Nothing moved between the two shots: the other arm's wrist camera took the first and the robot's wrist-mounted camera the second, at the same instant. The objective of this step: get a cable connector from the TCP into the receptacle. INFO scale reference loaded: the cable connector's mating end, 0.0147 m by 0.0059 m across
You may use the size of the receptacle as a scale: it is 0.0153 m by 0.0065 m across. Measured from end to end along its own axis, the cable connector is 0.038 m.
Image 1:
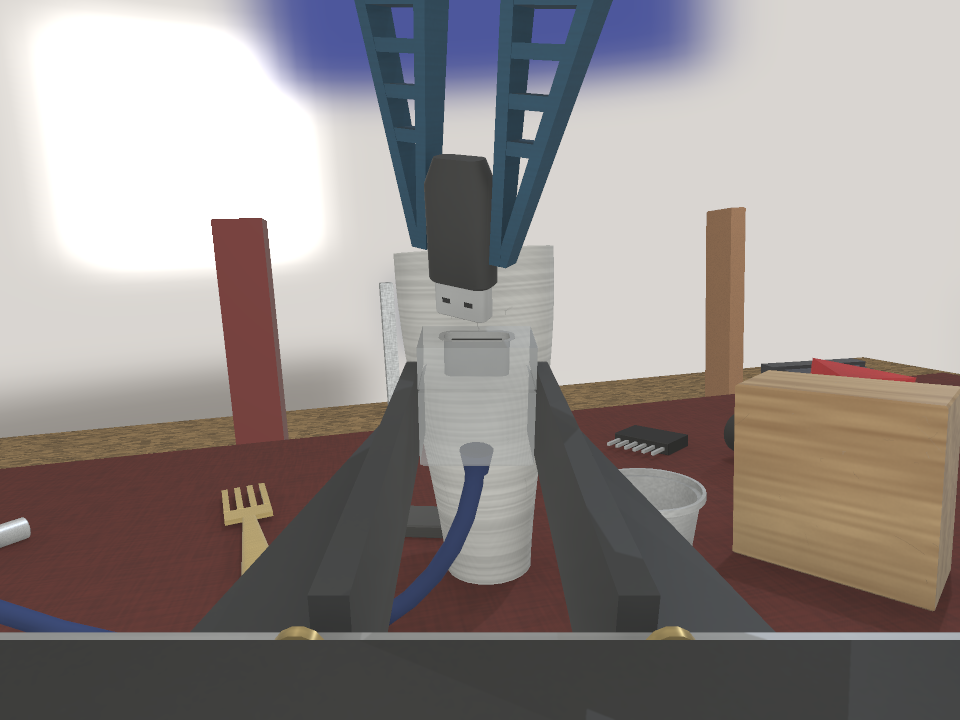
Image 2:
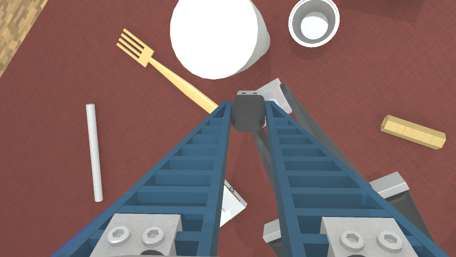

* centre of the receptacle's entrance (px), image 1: [476, 336]
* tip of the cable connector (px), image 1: [464, 314]
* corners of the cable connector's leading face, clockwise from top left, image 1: [433, 312], [446, 304], [495, 315], [483, 324]
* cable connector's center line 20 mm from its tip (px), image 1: [461, 237]
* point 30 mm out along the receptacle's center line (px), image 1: [477, 203]
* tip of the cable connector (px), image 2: [249, 95]
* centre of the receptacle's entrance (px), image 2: [265, 110]
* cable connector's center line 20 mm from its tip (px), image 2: [248, 109]
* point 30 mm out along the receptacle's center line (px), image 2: [262, 127]
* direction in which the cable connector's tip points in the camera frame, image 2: [0.09, -0.49, 0.87]
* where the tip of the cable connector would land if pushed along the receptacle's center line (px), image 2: [249, 94]
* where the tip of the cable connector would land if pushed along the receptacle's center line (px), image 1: [464, 321]
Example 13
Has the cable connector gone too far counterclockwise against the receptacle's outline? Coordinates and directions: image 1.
No
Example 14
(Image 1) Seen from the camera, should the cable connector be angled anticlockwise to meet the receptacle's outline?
Yes
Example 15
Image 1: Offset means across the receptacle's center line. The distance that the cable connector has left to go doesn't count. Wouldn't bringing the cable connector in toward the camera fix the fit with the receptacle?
Yes
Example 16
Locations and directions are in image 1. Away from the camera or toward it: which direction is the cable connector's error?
Away from the camera.
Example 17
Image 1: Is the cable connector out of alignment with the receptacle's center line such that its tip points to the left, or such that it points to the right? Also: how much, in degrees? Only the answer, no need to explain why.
1° right
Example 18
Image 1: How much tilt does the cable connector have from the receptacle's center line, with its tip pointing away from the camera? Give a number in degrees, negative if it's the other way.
10
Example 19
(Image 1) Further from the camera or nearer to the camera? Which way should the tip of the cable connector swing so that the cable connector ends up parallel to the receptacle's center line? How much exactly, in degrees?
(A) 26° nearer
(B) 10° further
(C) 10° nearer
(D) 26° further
C
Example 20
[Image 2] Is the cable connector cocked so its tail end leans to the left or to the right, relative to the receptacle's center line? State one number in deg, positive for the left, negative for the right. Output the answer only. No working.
-6
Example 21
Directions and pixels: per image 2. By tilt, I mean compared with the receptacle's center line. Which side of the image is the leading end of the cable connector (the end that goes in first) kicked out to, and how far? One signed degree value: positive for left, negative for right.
6°
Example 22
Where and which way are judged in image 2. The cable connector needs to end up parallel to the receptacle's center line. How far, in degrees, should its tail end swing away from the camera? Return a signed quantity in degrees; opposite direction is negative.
-8
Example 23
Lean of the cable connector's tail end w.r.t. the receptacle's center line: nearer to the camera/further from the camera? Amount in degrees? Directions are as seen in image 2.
8° further
